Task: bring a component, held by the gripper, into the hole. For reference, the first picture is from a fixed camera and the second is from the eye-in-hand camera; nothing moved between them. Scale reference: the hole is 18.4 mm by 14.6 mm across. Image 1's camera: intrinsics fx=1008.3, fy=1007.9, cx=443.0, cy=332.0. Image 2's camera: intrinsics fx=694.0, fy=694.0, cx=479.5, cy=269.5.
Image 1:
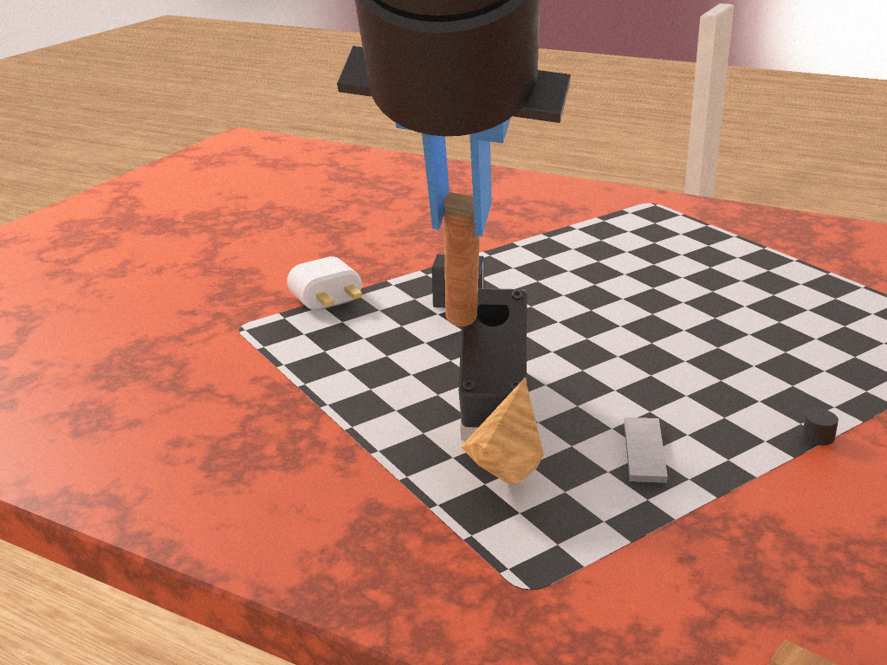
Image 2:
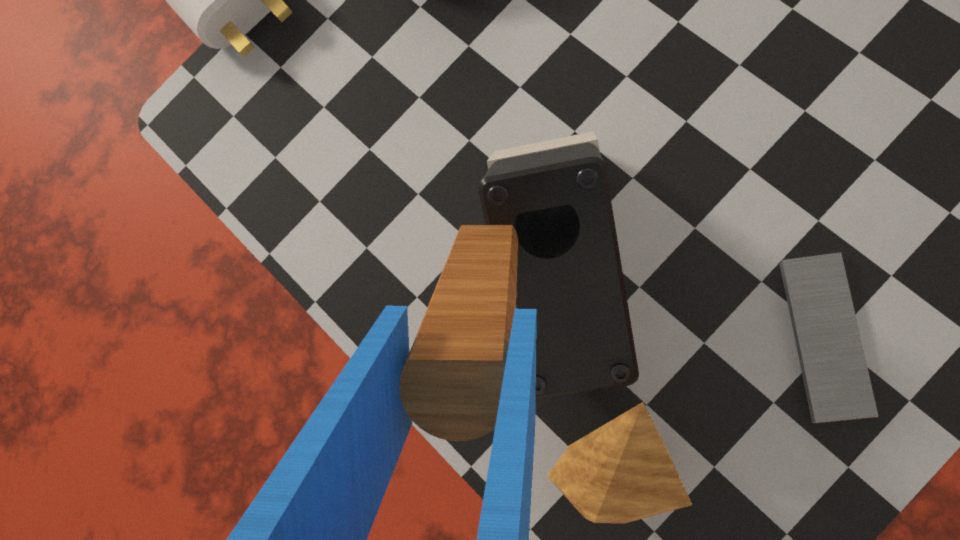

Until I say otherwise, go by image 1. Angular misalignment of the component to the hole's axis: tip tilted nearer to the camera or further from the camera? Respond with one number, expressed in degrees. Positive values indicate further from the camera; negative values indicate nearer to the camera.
0.4
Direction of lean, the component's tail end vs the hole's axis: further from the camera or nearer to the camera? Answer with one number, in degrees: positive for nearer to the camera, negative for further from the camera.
0.4
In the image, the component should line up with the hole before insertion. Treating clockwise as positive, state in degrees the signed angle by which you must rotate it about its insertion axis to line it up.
-11.2°
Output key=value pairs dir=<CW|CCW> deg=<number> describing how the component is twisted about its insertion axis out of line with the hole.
dir=CW deg=11.2
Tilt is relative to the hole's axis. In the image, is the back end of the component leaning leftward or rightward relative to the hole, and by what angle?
Rightward, 2.7°
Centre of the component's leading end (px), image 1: [461, 313]
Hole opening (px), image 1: [492, 312]
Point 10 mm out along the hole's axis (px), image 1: [492, 302]
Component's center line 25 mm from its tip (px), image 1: [461, 287]
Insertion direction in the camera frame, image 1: [0.06, 0.54, 0.84]
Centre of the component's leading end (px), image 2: [487, 242]
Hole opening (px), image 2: [547, 227]
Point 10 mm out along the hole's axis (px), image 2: [546, 235]
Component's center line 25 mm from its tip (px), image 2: [482, 266]
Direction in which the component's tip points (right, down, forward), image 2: [0.06, -0.28, 0.96]
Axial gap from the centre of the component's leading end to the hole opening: 0.6 mm
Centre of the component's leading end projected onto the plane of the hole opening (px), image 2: [487, 241]
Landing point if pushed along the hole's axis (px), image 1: [461, 313]
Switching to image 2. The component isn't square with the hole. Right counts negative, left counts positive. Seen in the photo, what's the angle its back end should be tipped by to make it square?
2.7°
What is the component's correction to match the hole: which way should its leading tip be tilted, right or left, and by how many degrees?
Right, 2.7 degrees
